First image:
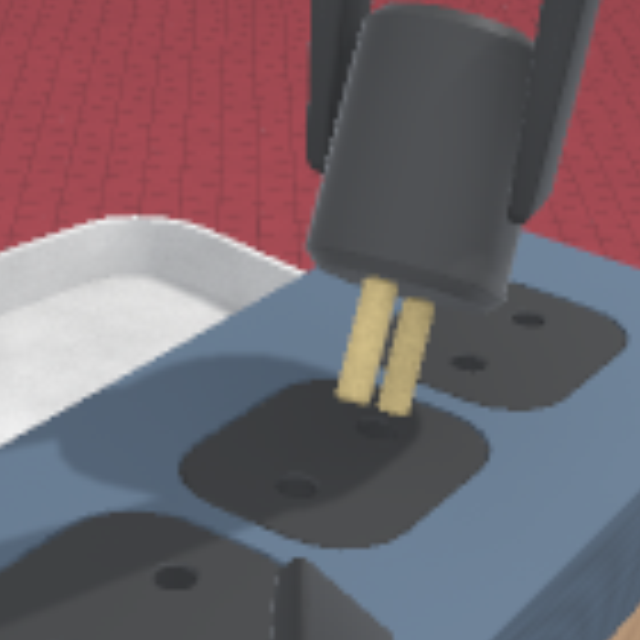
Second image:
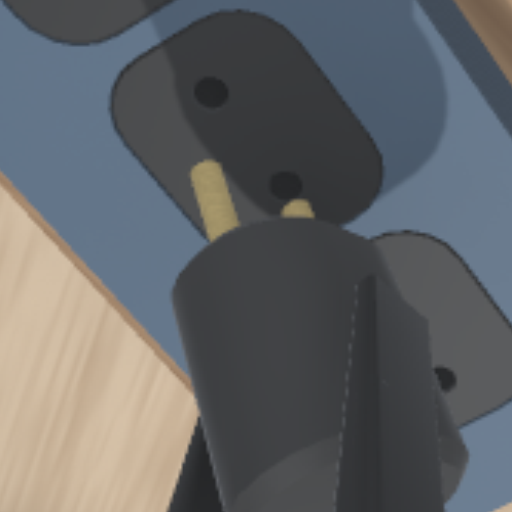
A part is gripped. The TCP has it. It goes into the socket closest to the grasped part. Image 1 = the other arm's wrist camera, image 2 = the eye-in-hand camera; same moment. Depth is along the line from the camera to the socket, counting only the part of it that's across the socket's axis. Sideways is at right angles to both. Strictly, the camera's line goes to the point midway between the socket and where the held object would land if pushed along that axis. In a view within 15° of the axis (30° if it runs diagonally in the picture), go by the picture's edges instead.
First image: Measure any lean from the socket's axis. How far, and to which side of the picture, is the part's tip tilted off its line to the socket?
8° to the left
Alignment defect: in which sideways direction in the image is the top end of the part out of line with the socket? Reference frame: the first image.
Right
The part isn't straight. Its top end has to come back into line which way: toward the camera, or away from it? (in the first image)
toward
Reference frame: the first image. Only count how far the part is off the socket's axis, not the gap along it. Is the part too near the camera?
No
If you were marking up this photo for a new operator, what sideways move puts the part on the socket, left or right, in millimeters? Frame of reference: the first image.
Left, 3.7 mm
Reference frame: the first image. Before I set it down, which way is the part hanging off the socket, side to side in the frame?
Right
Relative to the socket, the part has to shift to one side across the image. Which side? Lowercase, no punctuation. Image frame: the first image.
left
